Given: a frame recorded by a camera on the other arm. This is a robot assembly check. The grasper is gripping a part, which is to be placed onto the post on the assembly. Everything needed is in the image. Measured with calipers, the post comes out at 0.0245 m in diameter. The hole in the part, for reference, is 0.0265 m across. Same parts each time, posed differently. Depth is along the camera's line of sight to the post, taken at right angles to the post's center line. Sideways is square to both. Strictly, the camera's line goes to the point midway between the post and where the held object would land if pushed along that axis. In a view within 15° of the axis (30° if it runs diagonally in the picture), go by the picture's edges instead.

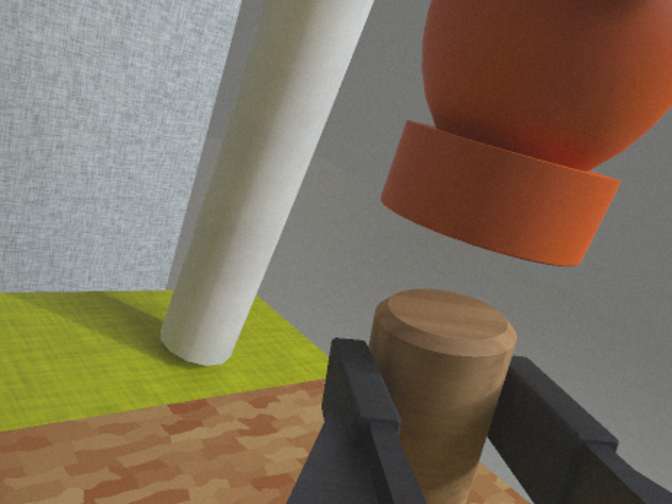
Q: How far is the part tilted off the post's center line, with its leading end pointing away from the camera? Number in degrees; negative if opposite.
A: -7

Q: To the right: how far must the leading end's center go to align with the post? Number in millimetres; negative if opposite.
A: -1.4
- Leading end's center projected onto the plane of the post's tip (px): (456, 306)

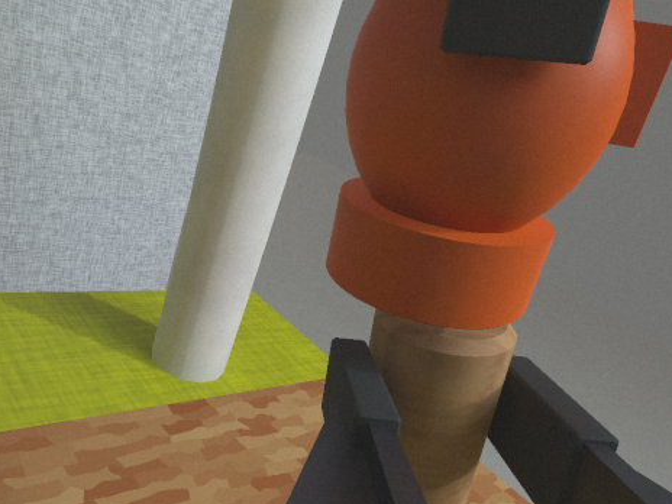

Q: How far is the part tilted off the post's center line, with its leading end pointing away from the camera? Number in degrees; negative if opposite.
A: 1

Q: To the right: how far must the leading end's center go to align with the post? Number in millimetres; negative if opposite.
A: 5.1
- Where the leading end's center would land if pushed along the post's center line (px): (416, 309)

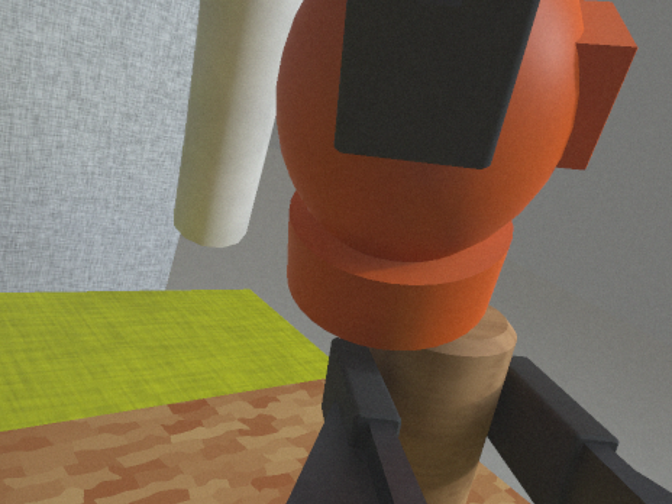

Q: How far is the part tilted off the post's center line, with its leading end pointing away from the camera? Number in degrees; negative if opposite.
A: 19

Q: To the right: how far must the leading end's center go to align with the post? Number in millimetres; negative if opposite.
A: 11.2
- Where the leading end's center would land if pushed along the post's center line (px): (380, 308)

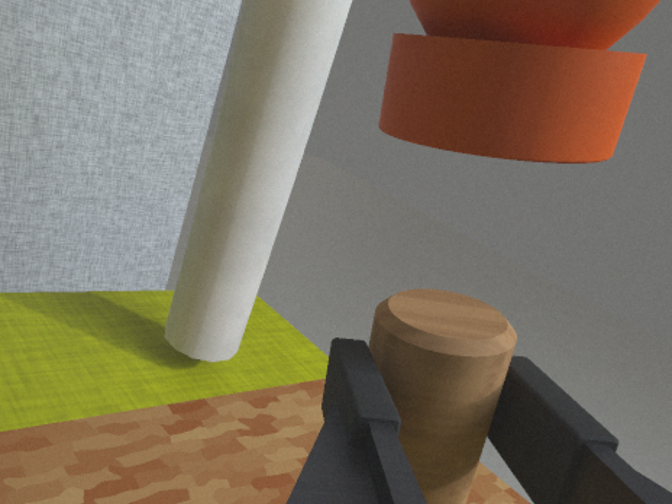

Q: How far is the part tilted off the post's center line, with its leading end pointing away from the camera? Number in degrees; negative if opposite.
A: 0

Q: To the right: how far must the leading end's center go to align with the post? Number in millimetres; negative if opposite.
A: 0.0
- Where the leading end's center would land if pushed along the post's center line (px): (446, 312)

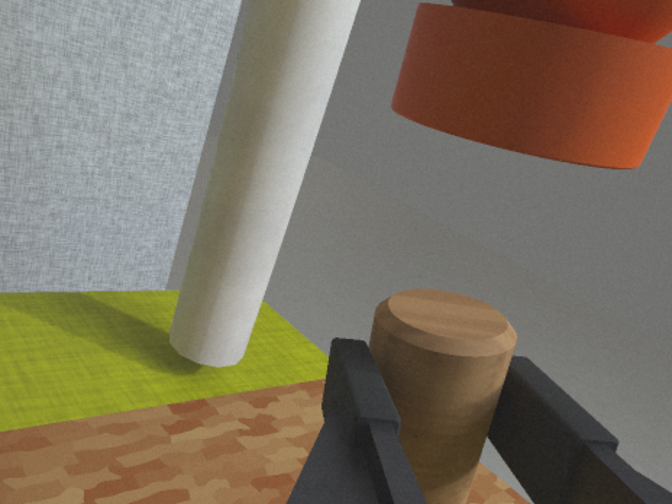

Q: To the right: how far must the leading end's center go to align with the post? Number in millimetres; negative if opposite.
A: -2.4
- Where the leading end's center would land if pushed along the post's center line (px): (457, 331)

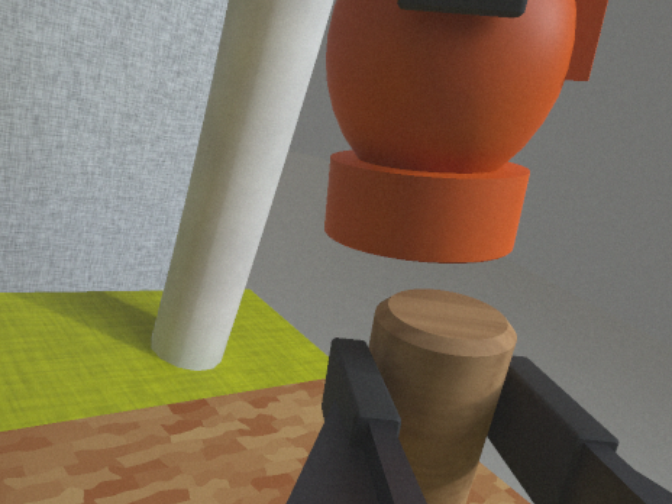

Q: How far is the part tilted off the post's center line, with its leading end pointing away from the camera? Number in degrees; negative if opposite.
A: -2

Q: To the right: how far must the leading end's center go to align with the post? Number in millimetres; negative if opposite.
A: 8.2
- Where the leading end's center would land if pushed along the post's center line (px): (405, 284)

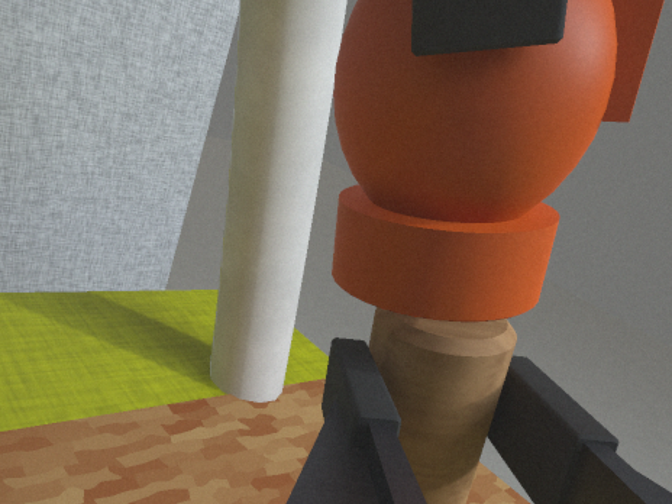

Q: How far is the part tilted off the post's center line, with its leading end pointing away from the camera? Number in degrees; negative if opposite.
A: 0

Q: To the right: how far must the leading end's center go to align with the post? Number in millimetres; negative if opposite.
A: 3.7
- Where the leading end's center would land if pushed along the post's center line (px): (424, 312)
